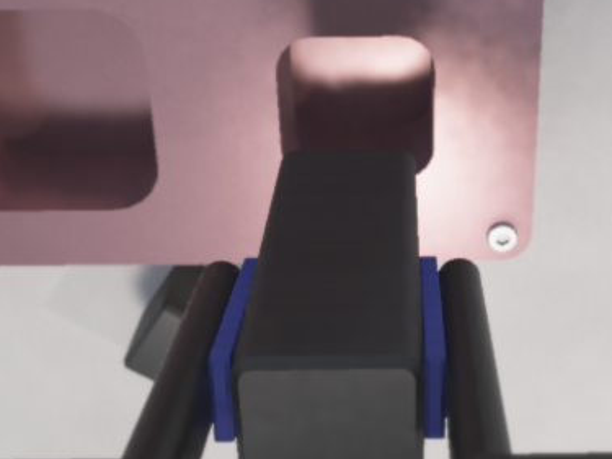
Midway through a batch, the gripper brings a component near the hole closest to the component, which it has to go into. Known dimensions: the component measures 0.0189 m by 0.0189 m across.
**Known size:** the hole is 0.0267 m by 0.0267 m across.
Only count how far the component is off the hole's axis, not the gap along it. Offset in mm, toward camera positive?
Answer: -1.7 mm

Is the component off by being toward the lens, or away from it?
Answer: Away from the lens, 1.7 mm.
